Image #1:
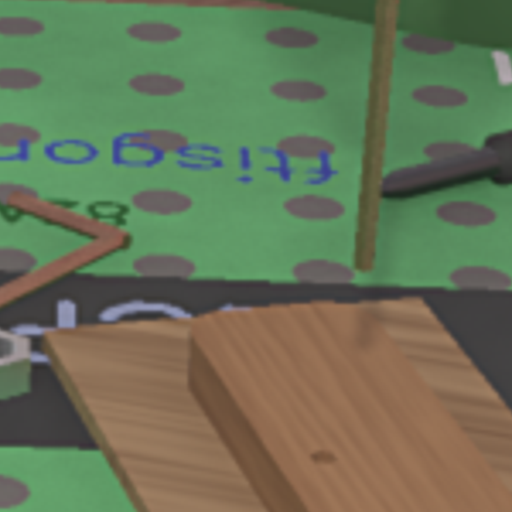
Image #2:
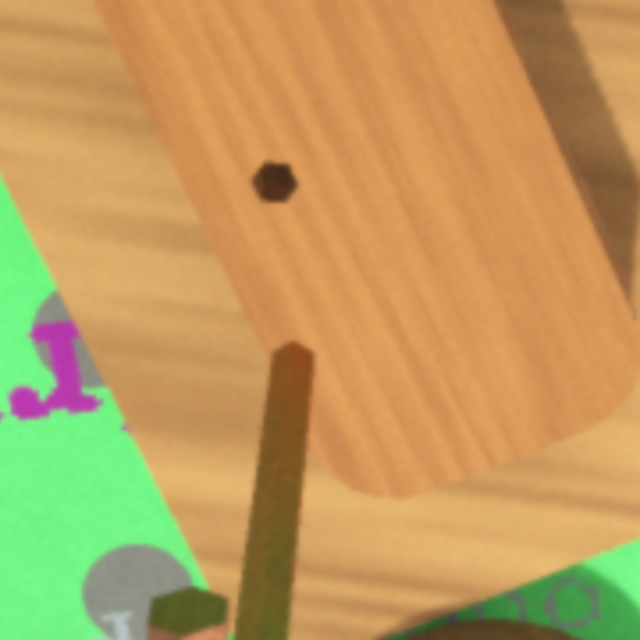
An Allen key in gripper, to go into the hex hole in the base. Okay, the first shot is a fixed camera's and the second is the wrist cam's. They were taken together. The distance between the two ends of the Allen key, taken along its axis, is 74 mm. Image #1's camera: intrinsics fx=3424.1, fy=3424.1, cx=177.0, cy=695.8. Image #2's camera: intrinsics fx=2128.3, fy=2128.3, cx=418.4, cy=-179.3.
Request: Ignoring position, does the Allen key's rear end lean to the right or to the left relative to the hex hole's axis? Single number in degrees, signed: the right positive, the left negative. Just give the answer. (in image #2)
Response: 0.2
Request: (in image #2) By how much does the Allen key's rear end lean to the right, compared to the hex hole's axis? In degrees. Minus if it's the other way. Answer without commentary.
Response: 0.2
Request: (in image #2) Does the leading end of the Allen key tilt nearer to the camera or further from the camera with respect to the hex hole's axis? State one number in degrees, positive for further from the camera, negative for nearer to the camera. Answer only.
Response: 0.0
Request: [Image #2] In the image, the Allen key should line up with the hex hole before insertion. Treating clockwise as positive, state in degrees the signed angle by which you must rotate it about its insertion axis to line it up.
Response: -23.5°
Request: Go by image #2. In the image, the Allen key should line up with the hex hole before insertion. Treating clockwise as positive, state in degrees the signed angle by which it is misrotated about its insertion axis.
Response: +23.5°
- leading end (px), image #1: (363, 268)
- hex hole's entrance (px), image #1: (323, 457)
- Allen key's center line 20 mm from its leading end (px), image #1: (374, 145)
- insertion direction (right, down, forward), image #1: [-0.05, 0.85, 0.53]
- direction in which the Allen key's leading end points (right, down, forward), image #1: [-0.06, 0.85, 0.53]
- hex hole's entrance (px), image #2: (274, 182)
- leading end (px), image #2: (293, 361)
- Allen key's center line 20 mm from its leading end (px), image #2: (277, 499)
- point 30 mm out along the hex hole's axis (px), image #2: (249, 329)
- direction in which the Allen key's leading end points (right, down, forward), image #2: [0.00, -0.21, 0.98]
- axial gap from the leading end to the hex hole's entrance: 33.4 mm
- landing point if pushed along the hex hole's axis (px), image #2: (314, 192)
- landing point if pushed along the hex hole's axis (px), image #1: (345, 462)
